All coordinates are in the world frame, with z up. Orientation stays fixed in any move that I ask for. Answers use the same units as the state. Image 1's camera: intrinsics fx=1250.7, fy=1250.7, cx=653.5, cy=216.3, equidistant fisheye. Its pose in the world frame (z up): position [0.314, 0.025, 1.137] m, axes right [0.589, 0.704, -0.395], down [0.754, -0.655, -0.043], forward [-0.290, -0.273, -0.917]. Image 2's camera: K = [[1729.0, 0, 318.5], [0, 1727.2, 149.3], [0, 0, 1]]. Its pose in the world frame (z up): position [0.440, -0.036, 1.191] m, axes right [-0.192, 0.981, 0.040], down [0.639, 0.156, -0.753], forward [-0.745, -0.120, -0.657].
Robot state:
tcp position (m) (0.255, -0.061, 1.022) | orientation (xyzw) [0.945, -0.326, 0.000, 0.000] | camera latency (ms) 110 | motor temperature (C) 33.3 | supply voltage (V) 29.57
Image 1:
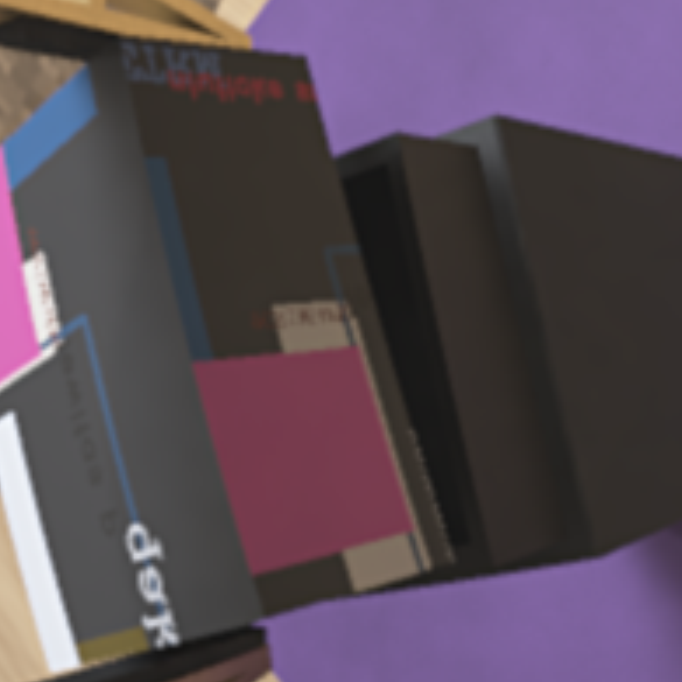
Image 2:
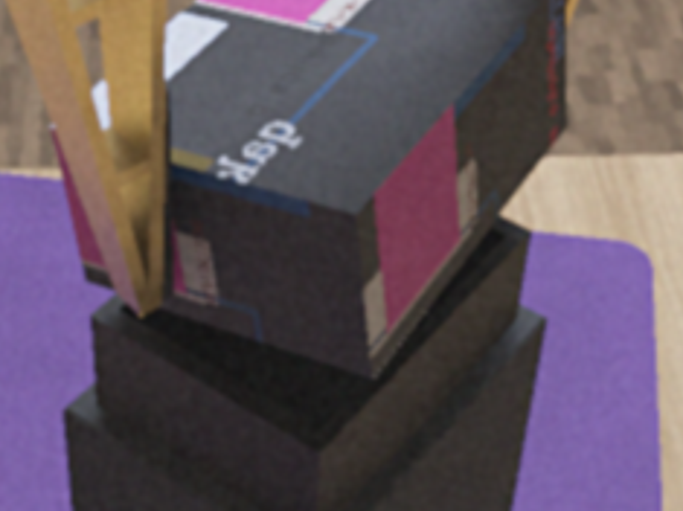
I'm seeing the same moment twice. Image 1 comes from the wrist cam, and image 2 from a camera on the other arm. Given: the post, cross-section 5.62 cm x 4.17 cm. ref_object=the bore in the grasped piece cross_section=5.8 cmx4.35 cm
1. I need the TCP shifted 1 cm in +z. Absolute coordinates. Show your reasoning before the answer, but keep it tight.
Now at (0.255, -0.061, 1.022)
Move by (0.000, 0.000, 0.010)
x: 0.255 + 0.000 = 0.255
y: -0.061 + 0.000 = -0.061
z: 1.022 + 0.010 = 1.032
Answer: (0.255, -0.061, 1.032)

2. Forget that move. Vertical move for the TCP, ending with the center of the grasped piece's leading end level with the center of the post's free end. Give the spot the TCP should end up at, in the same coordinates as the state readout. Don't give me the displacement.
(0.255, -0.061, 1.010)

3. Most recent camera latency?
110 ms
